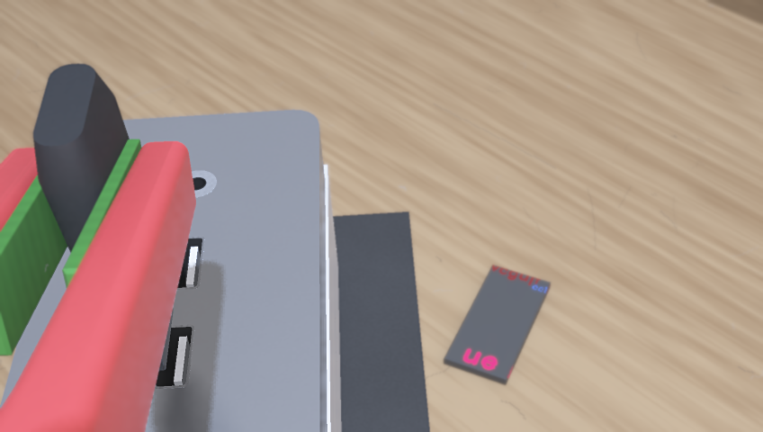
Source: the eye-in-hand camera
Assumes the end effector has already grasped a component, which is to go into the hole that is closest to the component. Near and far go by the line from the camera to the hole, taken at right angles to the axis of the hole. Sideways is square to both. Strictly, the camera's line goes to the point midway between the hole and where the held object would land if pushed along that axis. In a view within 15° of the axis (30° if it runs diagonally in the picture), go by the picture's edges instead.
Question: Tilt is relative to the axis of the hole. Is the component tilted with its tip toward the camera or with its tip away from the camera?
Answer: It's tilted 5° with its tip away from the camera.
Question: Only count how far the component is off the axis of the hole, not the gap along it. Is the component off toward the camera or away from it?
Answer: toward
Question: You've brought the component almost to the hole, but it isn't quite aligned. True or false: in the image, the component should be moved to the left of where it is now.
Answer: False
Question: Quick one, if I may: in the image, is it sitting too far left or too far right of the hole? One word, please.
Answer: left
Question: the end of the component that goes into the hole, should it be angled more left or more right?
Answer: left
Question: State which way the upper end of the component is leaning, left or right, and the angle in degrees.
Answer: Left, 2 degrees
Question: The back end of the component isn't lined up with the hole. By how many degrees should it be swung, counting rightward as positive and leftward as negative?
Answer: +2°
